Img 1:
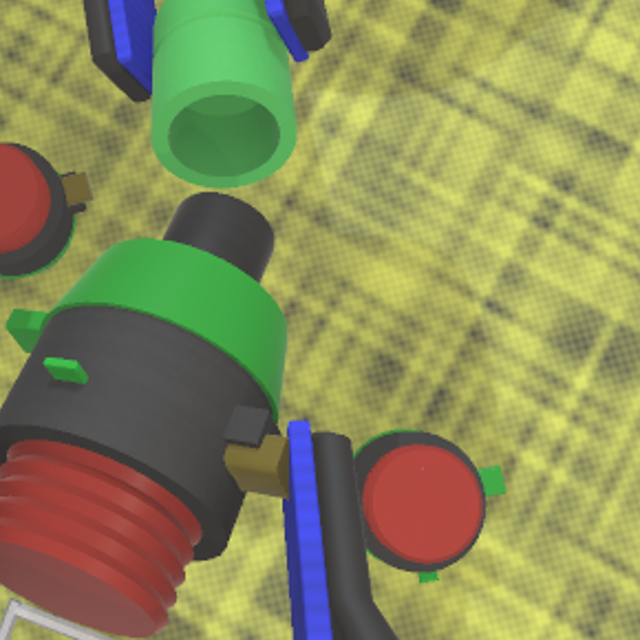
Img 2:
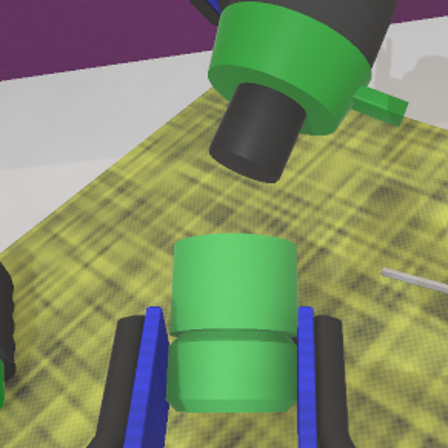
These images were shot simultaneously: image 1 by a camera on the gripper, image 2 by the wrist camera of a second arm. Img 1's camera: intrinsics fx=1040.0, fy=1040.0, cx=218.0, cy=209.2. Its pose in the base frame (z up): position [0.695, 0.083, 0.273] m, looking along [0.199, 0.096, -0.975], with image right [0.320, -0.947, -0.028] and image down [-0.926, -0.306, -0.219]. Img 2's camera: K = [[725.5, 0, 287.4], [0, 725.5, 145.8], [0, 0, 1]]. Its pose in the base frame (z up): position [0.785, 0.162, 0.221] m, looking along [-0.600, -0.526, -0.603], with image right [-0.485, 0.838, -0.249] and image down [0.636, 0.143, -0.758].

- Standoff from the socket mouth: 13.7 mm
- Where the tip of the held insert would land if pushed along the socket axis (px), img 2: [241, 249]
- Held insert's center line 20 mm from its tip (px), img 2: [289, 63]
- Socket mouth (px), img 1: [224, 137]
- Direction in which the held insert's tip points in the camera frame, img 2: [-0.38, 0.88, -0.28]
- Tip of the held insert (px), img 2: [242, 166]
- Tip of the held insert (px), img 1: [227, 225]
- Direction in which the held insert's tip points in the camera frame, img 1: [0.35, -0.74, 0.57]
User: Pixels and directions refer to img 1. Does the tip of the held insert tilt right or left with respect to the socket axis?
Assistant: Right
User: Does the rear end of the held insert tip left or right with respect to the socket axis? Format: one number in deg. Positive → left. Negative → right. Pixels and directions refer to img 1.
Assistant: 22
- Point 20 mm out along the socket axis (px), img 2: [239, 127]
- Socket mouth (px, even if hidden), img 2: [236, 247]
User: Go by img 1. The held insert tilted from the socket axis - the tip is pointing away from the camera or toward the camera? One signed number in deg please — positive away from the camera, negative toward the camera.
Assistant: -5
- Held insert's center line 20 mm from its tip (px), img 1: [165, 360]
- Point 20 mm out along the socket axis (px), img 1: [229, 254]
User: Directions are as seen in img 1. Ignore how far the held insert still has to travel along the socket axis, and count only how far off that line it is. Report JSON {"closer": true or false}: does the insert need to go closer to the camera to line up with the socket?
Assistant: {"closer": true}
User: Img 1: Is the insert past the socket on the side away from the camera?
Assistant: Yes
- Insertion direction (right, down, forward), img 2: [0.00, 0.94, -0.34]
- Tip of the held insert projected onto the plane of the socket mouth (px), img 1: [223, 148]
